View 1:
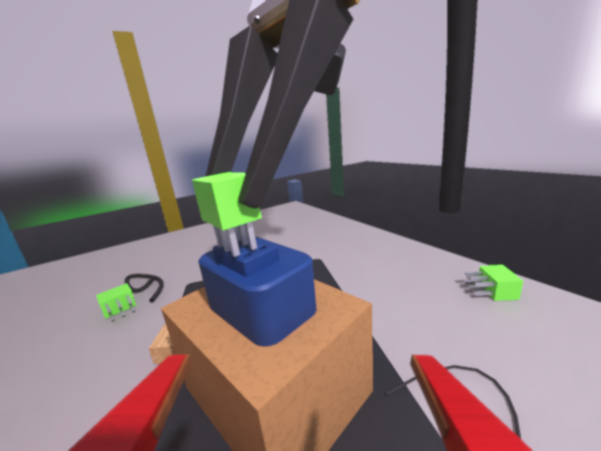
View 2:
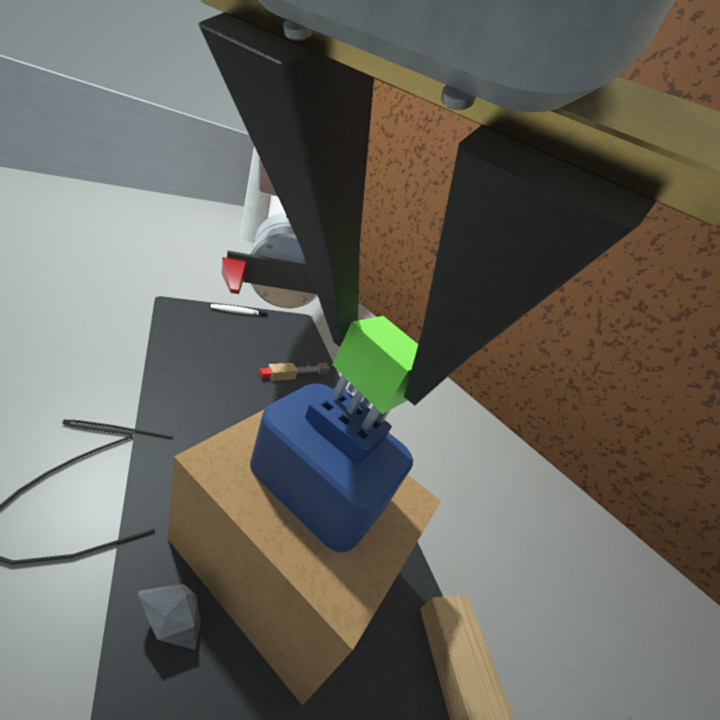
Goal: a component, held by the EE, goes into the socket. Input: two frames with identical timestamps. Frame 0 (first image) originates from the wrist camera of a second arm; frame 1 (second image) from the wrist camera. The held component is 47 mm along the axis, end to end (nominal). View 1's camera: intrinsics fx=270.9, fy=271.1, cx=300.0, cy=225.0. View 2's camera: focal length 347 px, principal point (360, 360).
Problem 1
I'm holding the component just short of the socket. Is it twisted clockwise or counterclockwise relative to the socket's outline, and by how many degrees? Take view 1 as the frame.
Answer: Clockwise, 8 degrees.
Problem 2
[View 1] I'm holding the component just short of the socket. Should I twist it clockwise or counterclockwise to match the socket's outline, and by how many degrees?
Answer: Counterclockwise, 8 degrees.
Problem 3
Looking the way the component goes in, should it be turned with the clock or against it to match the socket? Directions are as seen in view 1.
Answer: Against it
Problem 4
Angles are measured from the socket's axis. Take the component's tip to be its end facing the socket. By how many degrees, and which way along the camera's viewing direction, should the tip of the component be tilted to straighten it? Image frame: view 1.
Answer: 2° away from the camera
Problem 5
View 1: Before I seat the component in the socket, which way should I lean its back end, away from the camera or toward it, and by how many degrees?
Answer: Toward the camera, by 2 degrees.
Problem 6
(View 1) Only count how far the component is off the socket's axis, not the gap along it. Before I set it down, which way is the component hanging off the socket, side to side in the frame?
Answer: Left
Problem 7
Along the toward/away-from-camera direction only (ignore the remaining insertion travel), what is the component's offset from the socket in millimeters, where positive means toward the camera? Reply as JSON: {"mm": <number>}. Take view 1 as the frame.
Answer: {"mm": 2.9}
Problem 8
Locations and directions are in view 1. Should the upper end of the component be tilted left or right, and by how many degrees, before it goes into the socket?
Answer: Right, 2 degrees
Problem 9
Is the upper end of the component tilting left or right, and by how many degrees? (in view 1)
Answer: Left, 2 degrees
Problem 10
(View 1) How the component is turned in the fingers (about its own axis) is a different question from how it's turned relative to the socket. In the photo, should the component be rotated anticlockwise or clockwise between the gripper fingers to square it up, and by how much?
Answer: It should be rotated 8° anticlockwise between the fingers.
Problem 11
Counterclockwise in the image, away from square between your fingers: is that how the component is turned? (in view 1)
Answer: No
